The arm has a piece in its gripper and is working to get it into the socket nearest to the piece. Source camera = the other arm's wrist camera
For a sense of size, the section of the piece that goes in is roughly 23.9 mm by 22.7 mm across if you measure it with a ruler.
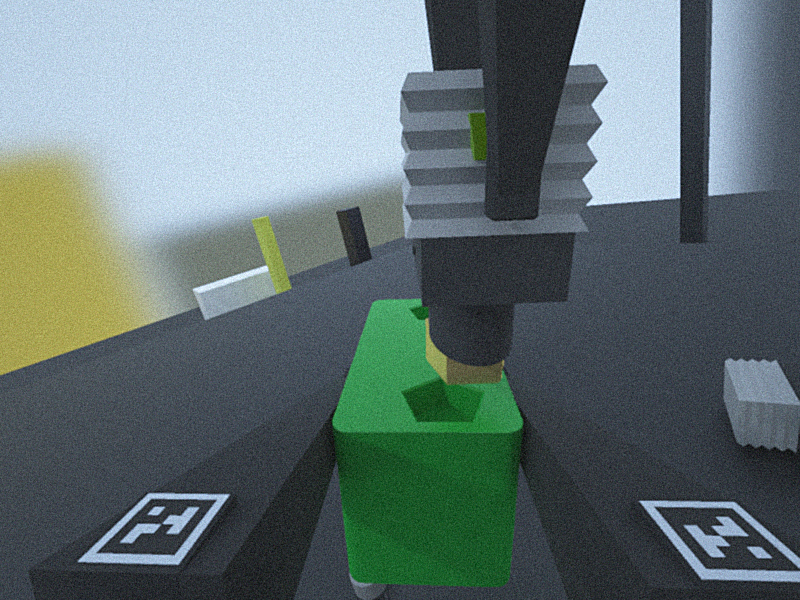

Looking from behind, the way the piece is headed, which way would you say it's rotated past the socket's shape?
Counterclockwise.

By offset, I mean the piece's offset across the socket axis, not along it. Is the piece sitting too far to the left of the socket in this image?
No
